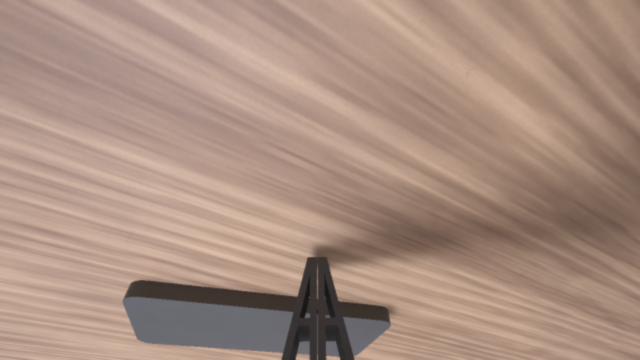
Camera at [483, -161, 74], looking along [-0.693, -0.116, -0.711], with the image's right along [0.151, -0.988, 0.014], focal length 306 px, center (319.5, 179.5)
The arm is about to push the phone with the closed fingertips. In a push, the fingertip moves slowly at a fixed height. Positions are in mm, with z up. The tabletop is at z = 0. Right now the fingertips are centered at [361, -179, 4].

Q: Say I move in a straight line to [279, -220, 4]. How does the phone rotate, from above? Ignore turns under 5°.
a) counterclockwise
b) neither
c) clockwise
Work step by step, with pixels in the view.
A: The push goes from [317, 267] to [360, 335].
In the view, it goes mostly down.
The center of mass is at [261, 325].
The push's line passes right of the center of mass.
Pushing down, right of the center of mass, turns it clockwise.
Answer: c
